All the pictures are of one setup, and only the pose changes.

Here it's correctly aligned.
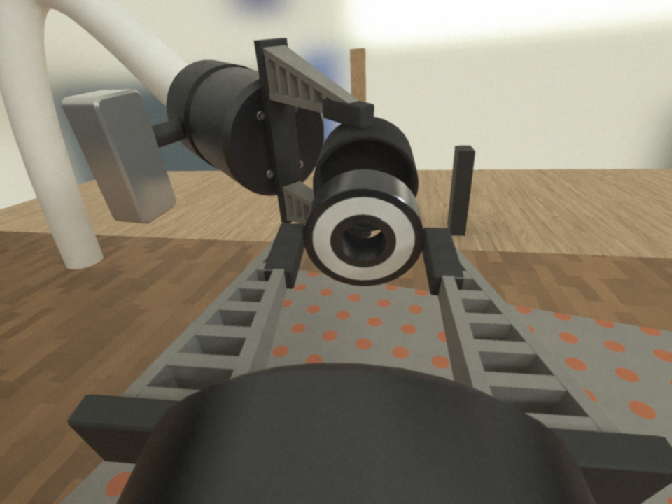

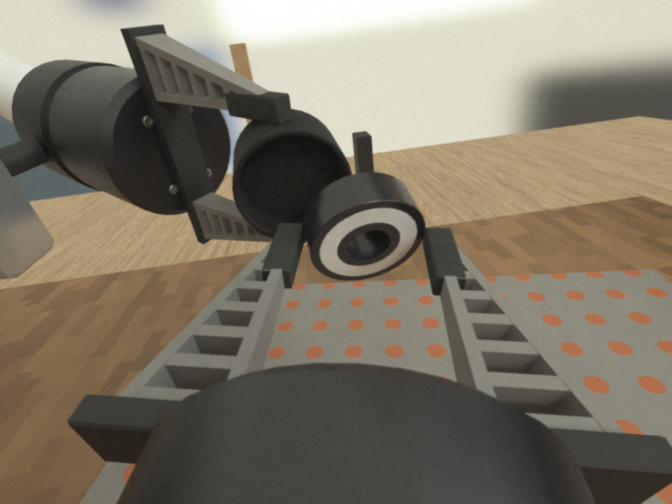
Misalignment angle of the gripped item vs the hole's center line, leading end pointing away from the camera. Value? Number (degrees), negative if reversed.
-12
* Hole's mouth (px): [294, 190]

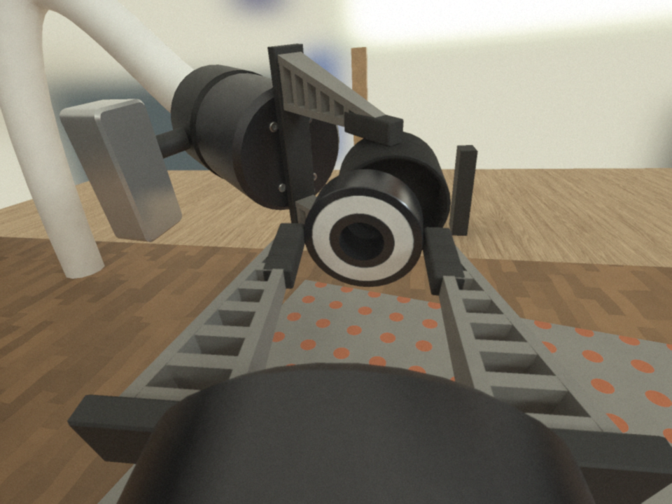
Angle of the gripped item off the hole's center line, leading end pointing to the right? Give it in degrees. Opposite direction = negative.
6
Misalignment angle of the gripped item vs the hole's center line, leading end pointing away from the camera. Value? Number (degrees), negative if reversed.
2
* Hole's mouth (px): [391, 210]
